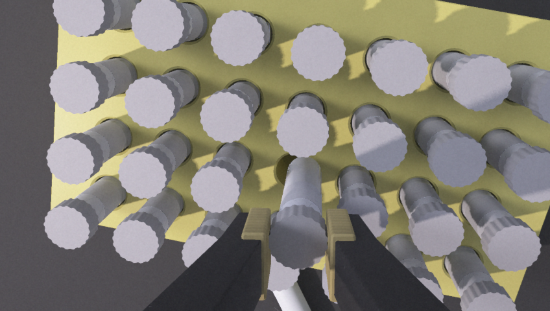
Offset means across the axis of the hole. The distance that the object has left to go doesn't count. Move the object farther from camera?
Yes
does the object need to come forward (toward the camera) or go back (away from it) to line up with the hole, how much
back, 1 mm
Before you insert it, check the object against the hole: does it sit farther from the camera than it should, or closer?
Closer
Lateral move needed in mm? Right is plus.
-4 mm
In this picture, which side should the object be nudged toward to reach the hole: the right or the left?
It should be nudged toward the left.
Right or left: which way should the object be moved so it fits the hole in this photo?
left
